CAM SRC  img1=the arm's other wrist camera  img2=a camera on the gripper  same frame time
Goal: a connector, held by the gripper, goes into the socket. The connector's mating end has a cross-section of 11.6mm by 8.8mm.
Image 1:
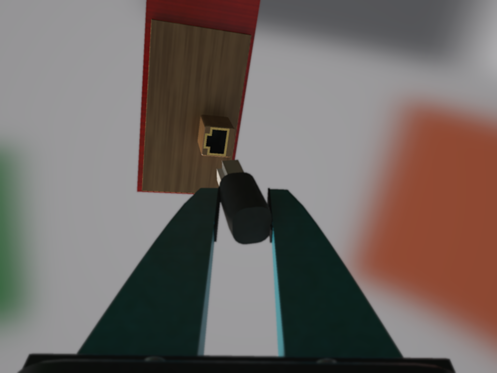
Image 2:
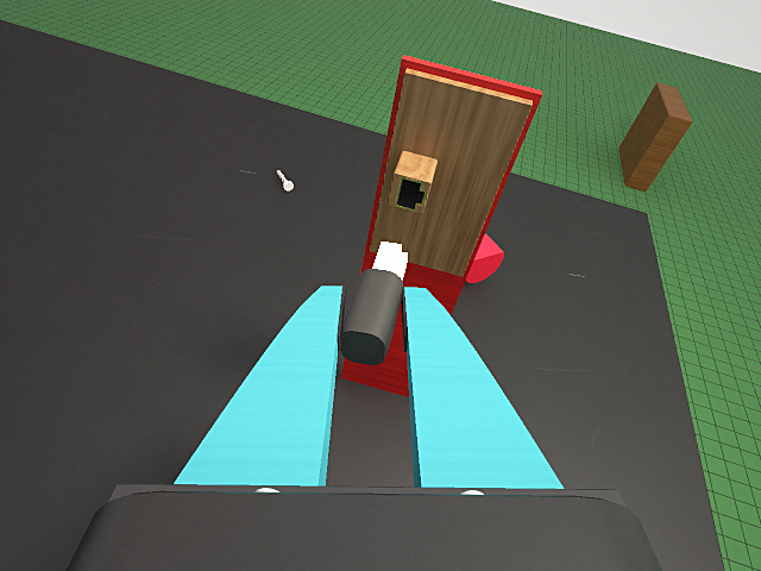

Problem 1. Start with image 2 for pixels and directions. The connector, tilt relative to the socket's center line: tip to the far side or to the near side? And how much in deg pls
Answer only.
0°

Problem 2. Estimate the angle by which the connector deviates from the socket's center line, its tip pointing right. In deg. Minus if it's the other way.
0

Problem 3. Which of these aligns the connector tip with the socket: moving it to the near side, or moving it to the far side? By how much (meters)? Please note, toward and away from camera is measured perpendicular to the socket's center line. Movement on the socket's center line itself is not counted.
0.000 m

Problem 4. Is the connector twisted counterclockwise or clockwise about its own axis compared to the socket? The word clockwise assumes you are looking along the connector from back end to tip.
counterclockwise

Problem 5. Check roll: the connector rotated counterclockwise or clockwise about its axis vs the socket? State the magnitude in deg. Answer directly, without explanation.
9° counterclockwise

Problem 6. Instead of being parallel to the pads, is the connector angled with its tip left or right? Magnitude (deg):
12° right

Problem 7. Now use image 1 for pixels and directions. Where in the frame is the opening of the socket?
(218, 141)

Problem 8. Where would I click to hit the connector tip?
(230, 172)

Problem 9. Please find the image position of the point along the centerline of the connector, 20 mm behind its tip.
(239, 195)

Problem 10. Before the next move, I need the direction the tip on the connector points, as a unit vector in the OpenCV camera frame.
[-0.22, -0.45, 0.87]

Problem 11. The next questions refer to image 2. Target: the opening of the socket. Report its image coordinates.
(408, 194)

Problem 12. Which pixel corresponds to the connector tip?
(391, 255)

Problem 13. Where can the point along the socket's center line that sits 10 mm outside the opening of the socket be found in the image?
(404, 208)

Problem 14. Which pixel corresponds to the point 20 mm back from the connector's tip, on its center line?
(378, 296)

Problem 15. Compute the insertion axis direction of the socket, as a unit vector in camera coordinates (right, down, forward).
[0.21, -0.67, 0.71]

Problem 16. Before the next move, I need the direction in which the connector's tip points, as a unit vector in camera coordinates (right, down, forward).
[0.21, -0.67, 0.71]

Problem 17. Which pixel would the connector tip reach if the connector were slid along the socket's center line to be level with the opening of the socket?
(410, 195)

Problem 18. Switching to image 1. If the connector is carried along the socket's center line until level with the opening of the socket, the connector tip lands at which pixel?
(216, 140)

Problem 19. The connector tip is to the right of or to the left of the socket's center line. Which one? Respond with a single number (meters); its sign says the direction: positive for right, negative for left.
0.000
